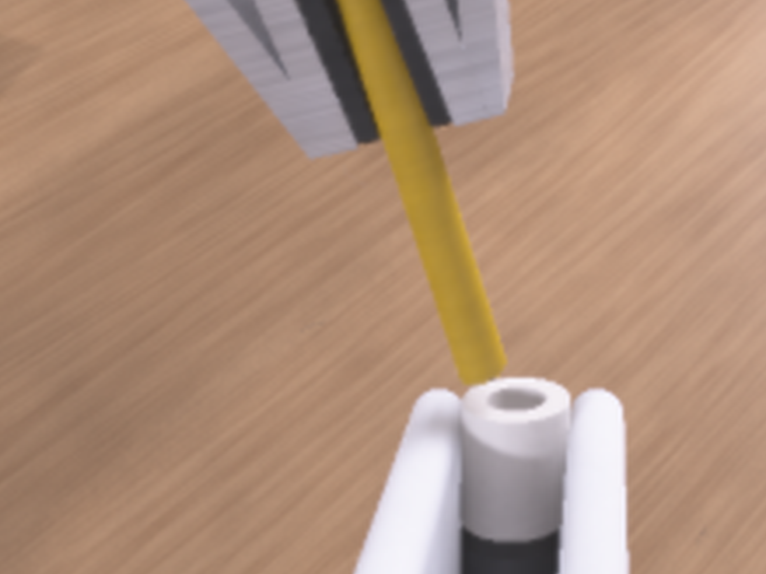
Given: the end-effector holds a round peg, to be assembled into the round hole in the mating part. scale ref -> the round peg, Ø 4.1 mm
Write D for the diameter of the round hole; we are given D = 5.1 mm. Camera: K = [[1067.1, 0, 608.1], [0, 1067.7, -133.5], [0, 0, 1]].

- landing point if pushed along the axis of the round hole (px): (483, 402)
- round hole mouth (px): (516, 398)
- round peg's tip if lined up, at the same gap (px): (516, 368)
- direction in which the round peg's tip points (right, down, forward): [0.26, 0.95, 0.15]
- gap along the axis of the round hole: 2 mm
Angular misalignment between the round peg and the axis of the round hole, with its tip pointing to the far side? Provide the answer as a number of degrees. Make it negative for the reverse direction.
+12
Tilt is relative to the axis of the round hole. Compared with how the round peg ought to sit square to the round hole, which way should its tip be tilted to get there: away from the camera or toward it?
Toward it
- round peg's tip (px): (484, 372)
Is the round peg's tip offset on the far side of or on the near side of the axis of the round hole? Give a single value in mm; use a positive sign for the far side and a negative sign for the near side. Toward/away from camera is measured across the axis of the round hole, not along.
-1
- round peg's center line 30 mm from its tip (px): (377, 38)
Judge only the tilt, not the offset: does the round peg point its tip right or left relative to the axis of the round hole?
right
